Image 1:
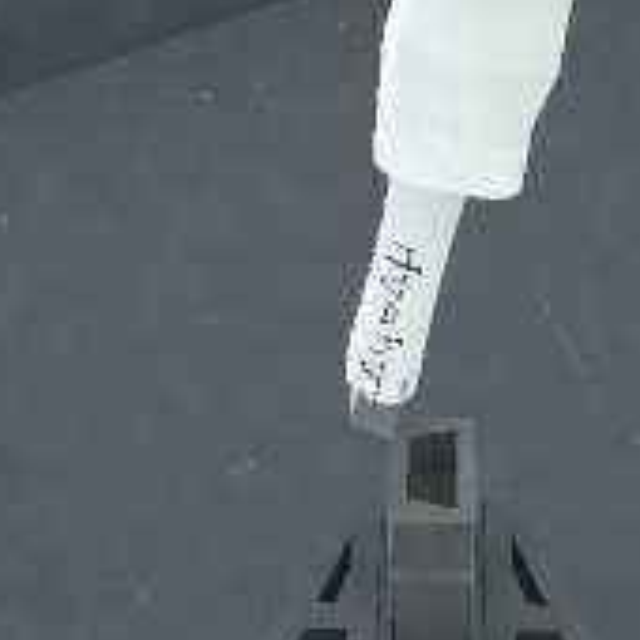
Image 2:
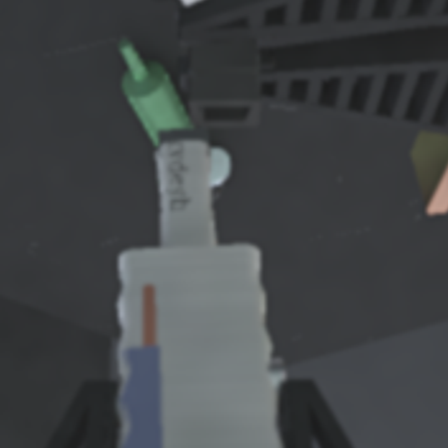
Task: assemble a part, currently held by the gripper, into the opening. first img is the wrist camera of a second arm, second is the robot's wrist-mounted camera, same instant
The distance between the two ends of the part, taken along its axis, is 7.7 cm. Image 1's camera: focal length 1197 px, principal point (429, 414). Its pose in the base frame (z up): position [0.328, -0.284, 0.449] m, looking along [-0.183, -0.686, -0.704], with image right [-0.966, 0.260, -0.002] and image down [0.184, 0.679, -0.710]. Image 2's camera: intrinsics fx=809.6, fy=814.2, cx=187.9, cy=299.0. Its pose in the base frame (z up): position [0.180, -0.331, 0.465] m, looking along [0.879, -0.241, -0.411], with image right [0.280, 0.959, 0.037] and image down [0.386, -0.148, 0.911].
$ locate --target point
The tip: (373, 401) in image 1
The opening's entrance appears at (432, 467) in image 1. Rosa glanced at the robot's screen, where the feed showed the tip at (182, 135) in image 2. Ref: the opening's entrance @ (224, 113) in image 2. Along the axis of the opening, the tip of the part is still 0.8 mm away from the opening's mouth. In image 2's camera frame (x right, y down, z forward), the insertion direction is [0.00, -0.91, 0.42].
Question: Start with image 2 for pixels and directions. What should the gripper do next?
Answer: Swing the part's back end 3 degrees left and 12 degrees farther from the camera, pivoting on its tip. Move the part 8 mm right and 6 mm closer to the camera. Then slide it straight in.
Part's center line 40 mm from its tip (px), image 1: (466, 31)
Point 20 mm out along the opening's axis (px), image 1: (434, 296)
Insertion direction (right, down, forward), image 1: [0.00, 0.74, 0.68]
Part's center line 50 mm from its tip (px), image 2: (194, 342)
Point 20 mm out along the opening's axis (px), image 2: (226, 201)
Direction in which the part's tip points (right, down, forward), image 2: [-0.04, -0.80, 0.59]
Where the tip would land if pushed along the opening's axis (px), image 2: (182, 132)
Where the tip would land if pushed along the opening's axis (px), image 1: (373, 407)
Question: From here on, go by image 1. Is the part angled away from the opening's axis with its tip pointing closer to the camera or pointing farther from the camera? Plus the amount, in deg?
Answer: Farther, 3 degrees
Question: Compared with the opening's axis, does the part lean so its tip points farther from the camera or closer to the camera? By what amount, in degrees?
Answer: Farther, 3 degrees
